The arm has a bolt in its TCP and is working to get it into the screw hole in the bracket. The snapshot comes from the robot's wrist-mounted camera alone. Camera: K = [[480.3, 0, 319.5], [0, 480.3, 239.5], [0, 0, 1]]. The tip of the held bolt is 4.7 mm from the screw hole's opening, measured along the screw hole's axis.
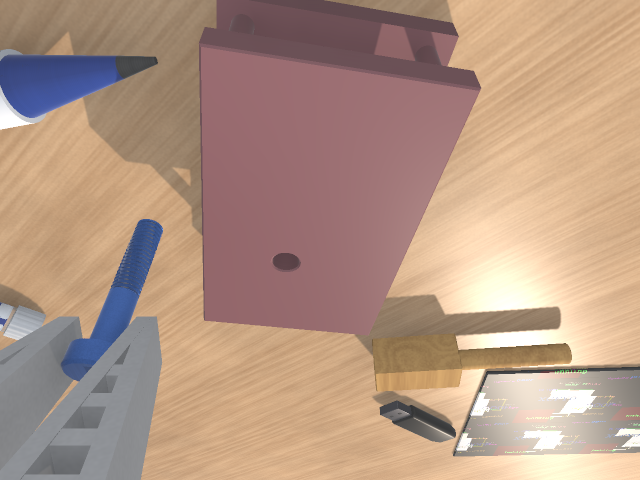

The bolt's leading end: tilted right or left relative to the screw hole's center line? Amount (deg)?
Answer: Right, 3°

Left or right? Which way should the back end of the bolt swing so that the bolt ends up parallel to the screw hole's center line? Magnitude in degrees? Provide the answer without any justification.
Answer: Right, 3°

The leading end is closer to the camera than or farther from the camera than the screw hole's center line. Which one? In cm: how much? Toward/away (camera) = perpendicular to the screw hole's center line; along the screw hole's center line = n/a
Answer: Closer, 1.0 cm

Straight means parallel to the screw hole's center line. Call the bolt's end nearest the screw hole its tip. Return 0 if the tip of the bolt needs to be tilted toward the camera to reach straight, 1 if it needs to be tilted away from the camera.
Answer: 1

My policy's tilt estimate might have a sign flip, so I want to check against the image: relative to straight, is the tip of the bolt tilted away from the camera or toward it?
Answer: The tip is tilted toward the camera.

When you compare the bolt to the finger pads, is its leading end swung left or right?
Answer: Right
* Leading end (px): [150, 226]
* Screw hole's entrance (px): [285, 262]
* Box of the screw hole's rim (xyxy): [272, 253, 299, 271]
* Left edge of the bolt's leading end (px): [137, 223]
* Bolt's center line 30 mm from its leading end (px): [103, 347]
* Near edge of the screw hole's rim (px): [288, 254]
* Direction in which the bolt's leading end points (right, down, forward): [0.07, -0.77, 0.63]
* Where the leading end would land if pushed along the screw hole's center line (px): [155, 212]
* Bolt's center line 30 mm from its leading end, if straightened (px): [111, 343]
